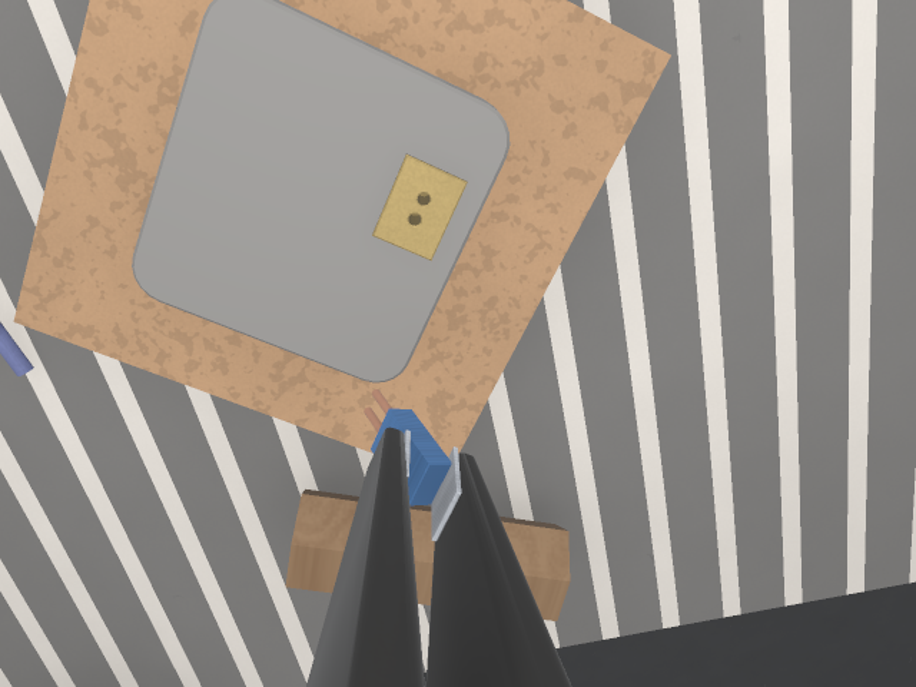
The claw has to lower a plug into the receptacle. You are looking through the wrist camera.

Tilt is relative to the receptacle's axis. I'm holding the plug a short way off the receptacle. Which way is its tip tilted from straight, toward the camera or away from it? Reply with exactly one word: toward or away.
toward
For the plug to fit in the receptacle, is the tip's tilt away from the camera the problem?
No
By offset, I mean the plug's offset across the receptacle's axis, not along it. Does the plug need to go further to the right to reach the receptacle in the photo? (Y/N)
Y
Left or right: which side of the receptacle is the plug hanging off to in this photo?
left
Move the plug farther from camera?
No
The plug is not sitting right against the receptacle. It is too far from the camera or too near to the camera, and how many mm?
Too far from the camera, by 42.4 mm.
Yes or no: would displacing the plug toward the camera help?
Yes
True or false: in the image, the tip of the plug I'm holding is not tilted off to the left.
False
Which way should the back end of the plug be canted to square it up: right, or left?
It should be canted left.
